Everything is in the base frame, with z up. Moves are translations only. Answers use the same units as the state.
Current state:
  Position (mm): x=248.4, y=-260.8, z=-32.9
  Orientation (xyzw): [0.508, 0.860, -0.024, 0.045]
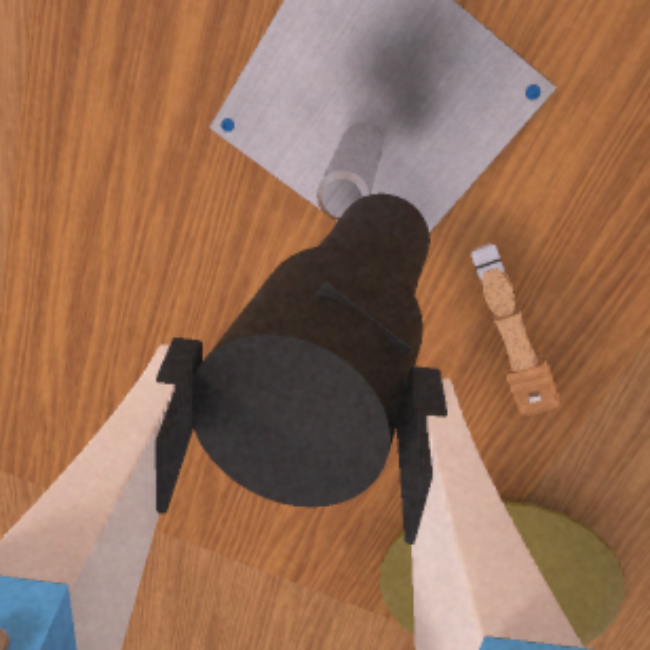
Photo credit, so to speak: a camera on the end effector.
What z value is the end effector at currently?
-32.9 mm
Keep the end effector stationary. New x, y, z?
x=248.4, y=-260.8, z=-32.9
